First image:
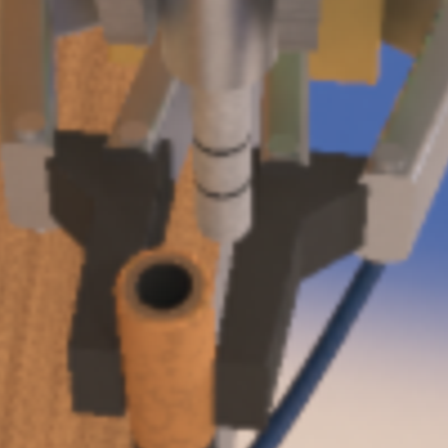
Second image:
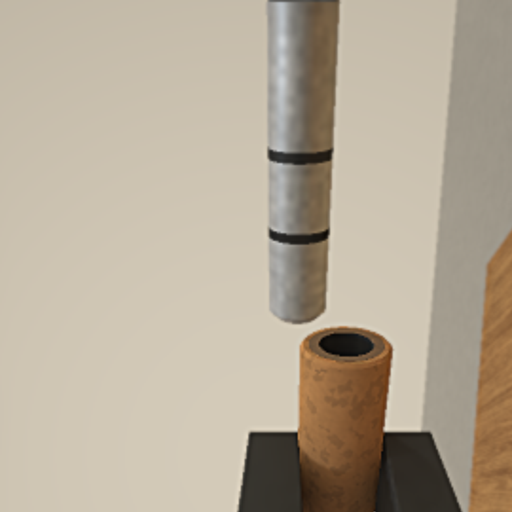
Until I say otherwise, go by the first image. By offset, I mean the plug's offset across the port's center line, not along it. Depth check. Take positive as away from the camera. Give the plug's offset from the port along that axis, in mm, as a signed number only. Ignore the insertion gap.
+4

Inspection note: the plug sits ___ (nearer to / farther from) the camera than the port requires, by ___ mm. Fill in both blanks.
Farther from, 4 mm

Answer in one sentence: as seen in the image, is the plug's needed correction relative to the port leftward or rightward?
Its needed correction is leftward.

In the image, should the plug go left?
Yes

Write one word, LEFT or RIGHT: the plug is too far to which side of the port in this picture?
RIGHT
